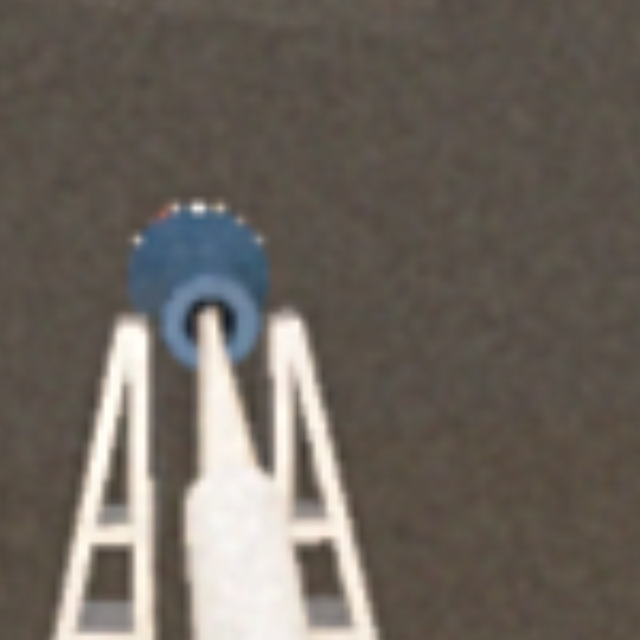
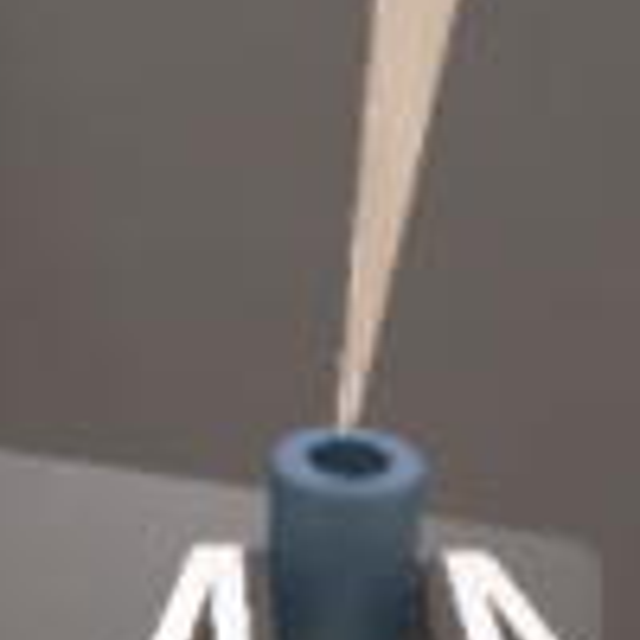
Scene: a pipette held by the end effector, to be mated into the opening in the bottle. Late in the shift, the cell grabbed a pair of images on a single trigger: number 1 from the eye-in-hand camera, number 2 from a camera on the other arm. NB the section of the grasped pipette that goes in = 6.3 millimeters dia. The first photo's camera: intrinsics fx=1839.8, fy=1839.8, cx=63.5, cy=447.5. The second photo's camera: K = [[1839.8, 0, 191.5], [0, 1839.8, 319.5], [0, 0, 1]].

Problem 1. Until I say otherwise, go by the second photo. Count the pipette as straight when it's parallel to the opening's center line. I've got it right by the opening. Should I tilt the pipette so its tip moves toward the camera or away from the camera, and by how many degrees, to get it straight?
Tip toward the camera, 16°
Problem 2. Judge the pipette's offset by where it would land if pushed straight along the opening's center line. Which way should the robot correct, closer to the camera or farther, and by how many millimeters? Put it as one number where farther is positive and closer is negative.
-1.3 mm
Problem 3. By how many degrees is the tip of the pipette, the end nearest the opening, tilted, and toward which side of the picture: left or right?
3° to the left
